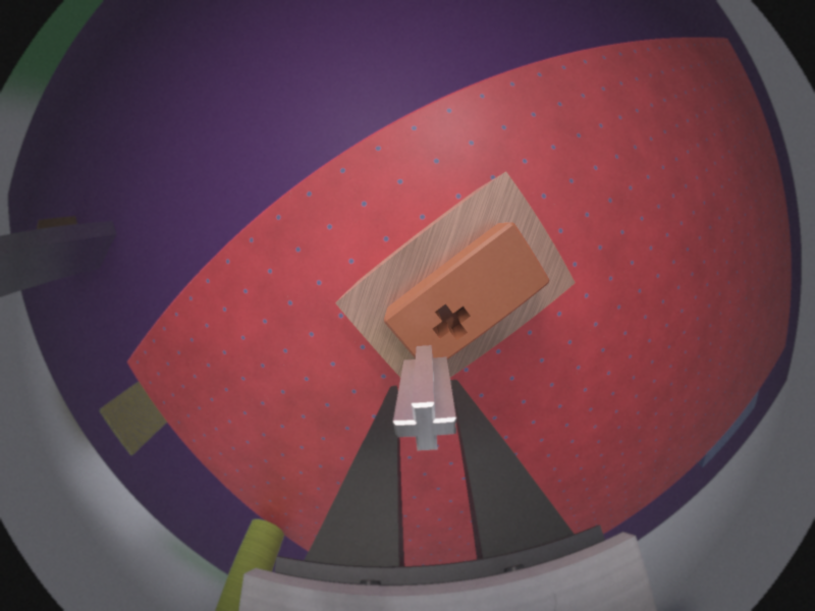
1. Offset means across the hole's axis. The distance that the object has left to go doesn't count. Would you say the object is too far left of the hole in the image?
Yes
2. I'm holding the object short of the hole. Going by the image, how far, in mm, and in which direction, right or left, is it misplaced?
18.6 mm, left
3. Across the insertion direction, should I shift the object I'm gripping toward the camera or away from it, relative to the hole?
I should shift it toward the camera.
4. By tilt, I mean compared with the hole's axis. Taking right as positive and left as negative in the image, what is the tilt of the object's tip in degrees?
3°
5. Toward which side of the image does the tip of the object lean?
Right
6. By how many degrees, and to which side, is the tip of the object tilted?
3° to the right
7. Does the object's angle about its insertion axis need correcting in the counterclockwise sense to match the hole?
Yes.
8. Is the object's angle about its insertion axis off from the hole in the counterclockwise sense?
No.
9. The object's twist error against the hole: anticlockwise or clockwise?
The twist error is clockwise.
